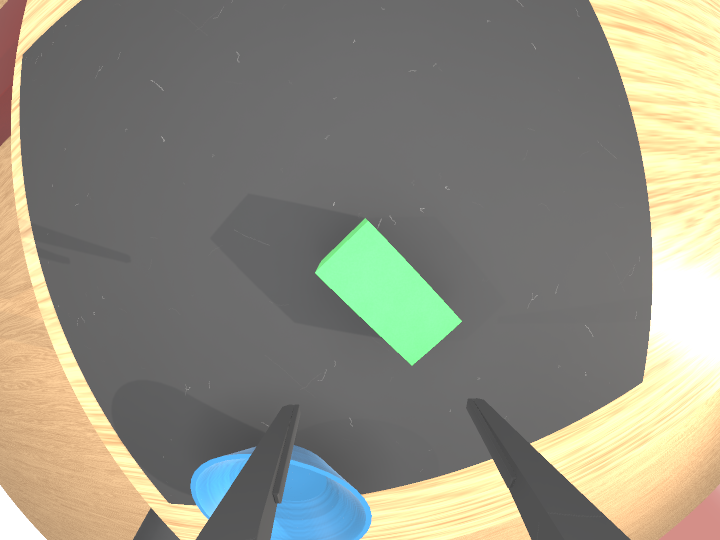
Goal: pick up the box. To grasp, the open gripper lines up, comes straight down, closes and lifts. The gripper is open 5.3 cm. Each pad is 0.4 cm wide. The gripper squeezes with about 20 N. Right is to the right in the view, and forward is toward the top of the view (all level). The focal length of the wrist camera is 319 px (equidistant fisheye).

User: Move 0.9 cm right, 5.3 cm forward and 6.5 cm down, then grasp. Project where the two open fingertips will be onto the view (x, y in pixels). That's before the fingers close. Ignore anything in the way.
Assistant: (335, 220) and (447, 221)

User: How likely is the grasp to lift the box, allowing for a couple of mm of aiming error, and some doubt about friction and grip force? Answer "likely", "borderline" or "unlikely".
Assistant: unlikely

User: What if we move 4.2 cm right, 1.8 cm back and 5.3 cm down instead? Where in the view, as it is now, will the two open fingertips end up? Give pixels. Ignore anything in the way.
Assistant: (406, 373) and (504, 365)

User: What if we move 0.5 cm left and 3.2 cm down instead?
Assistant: (298, 361) and (429, 359)

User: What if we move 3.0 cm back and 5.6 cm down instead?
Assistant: (320, 391) and (424, 389)

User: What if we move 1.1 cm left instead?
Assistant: (264, 407) and (432, 406)
